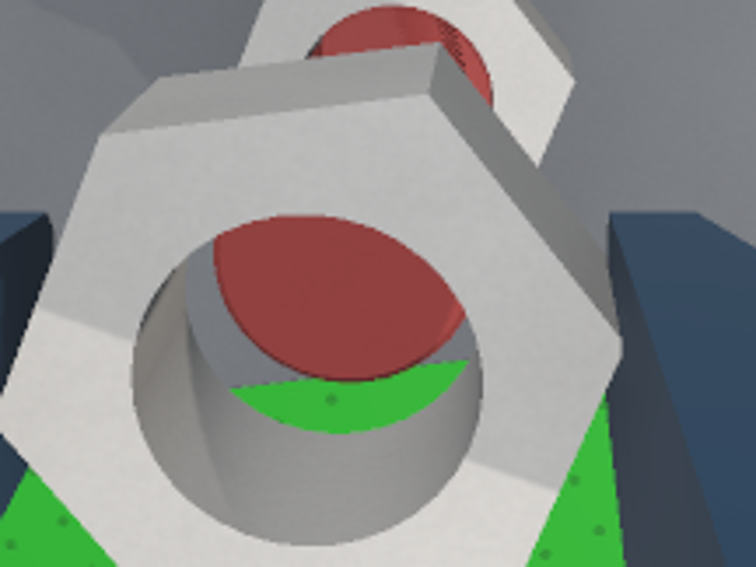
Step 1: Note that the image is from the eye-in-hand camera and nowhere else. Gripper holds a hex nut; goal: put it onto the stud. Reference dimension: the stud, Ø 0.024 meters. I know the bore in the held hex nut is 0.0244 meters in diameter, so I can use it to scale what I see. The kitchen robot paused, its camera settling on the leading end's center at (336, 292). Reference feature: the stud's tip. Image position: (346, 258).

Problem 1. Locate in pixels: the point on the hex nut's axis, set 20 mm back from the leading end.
(307, 382)
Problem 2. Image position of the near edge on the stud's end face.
(382, 141)
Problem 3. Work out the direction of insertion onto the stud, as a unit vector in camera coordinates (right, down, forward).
[0.00, -0.21, 0.98]
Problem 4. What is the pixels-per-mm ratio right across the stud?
11.7
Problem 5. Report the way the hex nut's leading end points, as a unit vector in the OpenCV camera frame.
[0.00, -0.22, 0.98]
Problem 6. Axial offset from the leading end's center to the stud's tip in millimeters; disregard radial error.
9.2 mm
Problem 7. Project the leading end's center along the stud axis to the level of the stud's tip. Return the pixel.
(346, 258)
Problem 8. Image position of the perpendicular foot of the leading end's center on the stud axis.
(336, 292)
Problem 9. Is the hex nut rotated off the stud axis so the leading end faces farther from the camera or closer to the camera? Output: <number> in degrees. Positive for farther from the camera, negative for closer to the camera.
-0.2
